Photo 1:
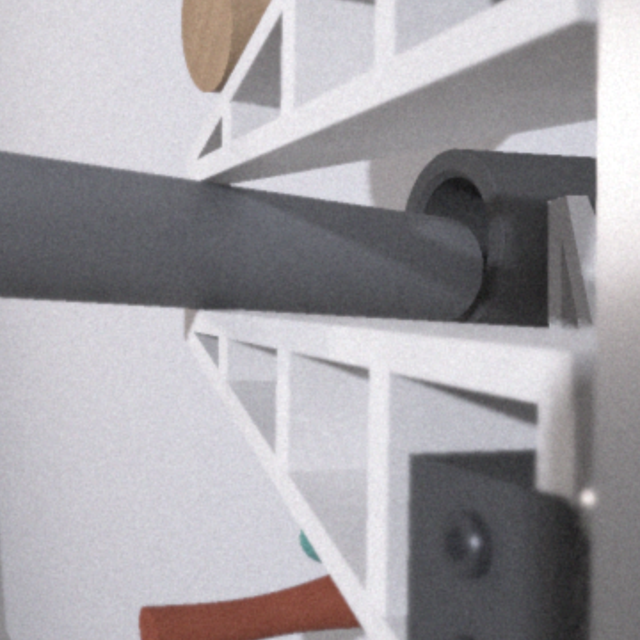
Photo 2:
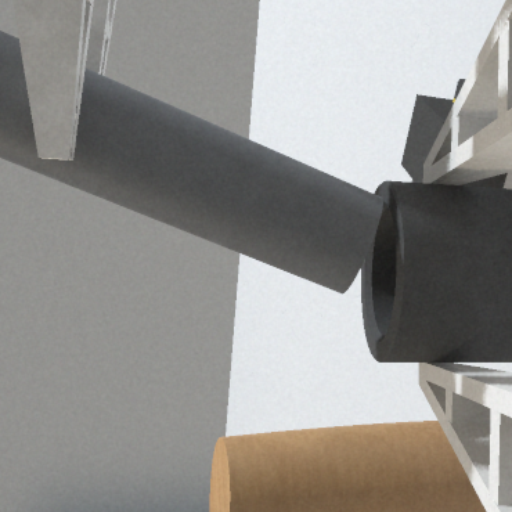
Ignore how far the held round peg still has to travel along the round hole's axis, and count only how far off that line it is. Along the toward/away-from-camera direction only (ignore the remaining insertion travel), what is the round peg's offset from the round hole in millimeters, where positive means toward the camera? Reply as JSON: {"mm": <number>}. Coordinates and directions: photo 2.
{"mm": 5.6}

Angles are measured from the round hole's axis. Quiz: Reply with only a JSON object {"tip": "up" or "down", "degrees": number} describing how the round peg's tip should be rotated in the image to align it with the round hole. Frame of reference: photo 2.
{"tip": "up", "degrees": 20}

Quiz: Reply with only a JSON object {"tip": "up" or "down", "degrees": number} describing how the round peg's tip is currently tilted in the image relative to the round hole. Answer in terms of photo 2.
{"tip": "down", "degrees": 20}

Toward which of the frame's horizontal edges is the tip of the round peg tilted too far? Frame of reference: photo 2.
Toward the bottom edge

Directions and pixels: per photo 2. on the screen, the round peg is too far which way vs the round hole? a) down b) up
b

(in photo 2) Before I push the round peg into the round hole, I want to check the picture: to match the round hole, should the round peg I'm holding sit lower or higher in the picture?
lower
